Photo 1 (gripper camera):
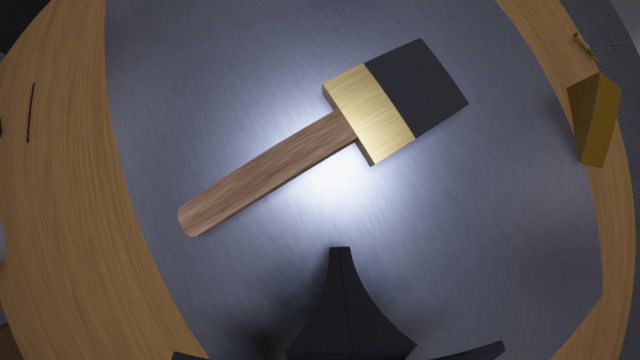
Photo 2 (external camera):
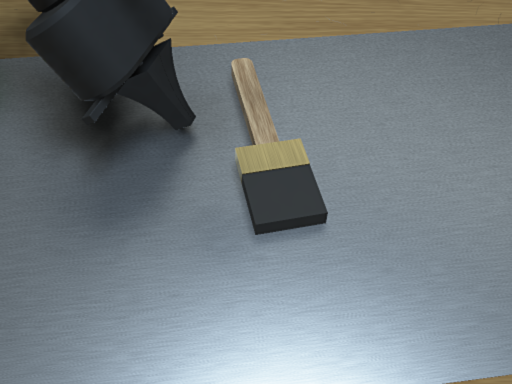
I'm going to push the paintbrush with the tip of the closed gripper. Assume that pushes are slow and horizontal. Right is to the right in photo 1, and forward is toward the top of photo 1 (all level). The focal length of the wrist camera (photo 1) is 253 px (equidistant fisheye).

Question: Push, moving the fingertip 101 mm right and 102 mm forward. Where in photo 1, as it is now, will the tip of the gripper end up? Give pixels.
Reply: (486, 86)

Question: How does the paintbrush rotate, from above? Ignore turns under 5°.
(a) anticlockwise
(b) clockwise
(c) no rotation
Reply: c

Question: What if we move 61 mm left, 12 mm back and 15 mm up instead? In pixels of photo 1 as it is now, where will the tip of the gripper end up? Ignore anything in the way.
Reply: (213, 282)

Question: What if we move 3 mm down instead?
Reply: (338, 255)

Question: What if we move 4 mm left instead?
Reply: (330, 257)
